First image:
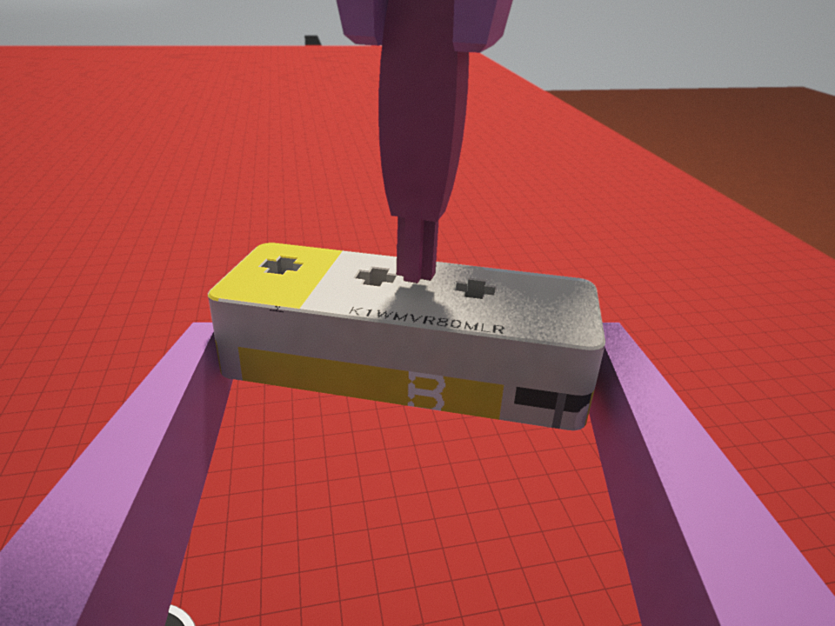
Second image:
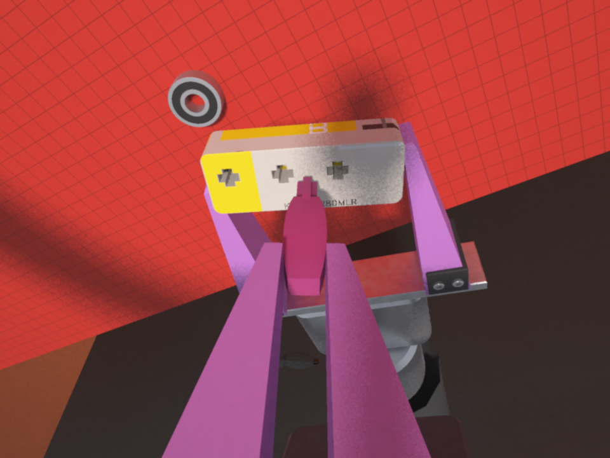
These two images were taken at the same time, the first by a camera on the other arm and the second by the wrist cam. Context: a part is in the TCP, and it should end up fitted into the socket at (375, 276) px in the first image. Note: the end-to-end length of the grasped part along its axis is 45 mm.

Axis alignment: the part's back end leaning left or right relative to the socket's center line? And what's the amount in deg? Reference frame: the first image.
Right, 1°
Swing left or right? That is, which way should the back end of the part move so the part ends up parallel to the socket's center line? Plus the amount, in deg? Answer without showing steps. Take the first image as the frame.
Left, 1°
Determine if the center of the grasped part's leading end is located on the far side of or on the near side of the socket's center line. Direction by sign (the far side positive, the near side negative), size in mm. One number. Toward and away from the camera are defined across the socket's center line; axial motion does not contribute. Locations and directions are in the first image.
-4.4
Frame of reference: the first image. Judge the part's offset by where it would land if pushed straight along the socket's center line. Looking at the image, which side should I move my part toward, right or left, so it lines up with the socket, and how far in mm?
Left, 6.9 mm
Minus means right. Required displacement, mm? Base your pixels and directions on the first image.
6.9 mm
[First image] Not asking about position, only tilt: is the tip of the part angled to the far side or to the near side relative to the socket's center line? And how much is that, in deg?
Near side, 2°
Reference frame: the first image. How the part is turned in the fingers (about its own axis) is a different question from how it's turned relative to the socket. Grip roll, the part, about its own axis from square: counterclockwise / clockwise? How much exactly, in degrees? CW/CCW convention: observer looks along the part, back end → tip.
0°
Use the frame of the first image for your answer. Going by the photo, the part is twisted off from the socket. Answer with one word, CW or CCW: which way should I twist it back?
CCW
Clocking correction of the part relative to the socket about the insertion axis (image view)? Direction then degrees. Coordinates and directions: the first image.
CCW 5 deg
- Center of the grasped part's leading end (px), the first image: [415, 275]
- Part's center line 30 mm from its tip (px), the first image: [424, 87]
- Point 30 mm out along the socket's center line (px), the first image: [375, 100]
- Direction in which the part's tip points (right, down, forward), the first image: [-0.04, 0.89, 0.46]
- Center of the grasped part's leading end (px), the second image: [307, 184]
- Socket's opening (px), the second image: [282, 174]
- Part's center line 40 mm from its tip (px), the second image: [304, 271]
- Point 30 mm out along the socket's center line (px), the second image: [275, 235]
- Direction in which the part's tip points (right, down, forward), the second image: [0.02, -0.60, 0.80]
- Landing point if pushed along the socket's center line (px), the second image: [307, 180]
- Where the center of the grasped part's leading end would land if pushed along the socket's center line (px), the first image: [415, 288]
